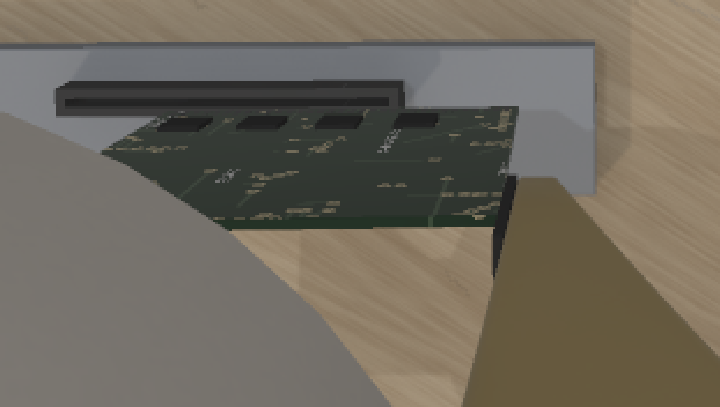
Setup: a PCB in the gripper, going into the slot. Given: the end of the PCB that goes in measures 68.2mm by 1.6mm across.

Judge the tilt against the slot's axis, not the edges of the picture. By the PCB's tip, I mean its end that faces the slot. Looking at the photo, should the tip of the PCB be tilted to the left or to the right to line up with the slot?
To the right.
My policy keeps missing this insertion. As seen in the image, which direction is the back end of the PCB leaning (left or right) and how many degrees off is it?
Right, 2 degrees
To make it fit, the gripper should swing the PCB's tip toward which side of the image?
Right
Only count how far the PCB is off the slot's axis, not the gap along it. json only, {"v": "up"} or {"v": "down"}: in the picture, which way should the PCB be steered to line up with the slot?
{"v": "down"}
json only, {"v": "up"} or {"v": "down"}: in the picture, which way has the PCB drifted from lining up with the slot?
{"v": "up"}
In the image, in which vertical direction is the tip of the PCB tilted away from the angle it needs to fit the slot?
Down
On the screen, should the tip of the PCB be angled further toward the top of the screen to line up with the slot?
Yes
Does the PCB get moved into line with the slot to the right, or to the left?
left
